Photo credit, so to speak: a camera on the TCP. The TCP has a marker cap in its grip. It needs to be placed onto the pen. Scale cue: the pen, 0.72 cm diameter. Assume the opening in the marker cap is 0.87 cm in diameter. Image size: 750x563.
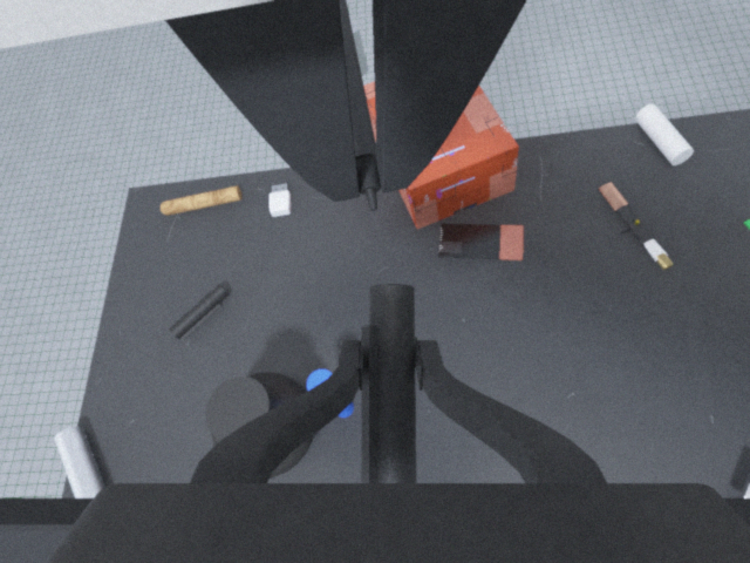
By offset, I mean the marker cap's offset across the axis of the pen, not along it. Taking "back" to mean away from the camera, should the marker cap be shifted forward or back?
back
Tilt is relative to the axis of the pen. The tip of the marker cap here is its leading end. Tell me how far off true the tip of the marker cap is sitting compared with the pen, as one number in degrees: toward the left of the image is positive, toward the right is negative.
-11°
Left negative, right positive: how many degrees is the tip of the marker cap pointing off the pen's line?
11°
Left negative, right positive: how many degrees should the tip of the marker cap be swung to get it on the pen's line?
-11°
